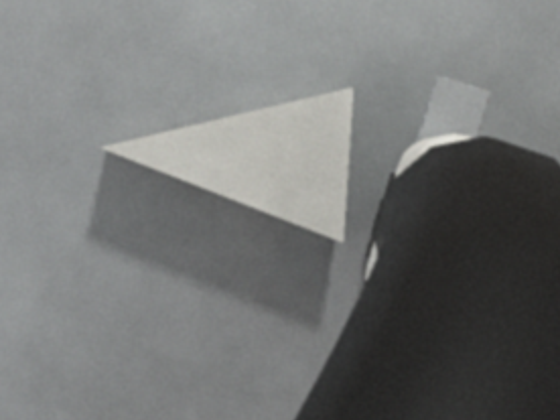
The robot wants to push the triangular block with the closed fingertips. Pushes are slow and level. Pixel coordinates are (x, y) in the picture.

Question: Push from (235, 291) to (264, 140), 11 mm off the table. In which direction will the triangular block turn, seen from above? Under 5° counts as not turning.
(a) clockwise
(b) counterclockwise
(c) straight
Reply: c
